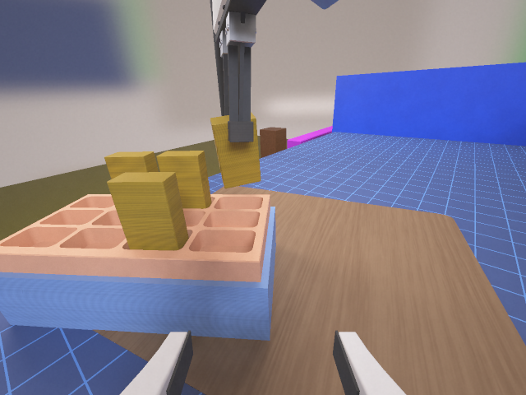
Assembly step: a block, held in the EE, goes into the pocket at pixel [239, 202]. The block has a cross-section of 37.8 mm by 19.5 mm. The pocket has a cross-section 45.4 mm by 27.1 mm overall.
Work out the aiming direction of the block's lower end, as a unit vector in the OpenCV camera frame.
[0.06, 0.79, 0.61]

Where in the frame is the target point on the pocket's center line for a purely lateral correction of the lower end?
[237, 188]

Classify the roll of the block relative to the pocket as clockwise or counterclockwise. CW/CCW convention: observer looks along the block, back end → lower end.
Counterclockwise

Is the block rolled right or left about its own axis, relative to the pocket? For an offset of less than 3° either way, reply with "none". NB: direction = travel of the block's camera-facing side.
Right

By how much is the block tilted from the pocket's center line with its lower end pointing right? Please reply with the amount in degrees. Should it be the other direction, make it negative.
3

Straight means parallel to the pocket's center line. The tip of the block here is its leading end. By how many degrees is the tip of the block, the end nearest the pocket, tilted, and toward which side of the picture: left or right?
3° to the right

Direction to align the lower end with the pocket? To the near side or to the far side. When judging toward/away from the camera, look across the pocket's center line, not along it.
Near side

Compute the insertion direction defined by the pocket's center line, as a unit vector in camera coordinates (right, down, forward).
[0.04, 0.91, 0.42]

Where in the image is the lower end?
[241, 180]

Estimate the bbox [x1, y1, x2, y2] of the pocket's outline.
[212, 196, 263, 209]

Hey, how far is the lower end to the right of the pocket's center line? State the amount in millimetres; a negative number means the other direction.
4.1

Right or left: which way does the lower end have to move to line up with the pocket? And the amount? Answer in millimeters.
Left, 4.1 mm

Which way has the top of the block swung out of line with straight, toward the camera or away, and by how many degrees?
Toward the camera, 12°

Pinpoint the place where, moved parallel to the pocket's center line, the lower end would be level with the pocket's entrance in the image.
[242, 193]

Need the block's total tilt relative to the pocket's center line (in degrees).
13°
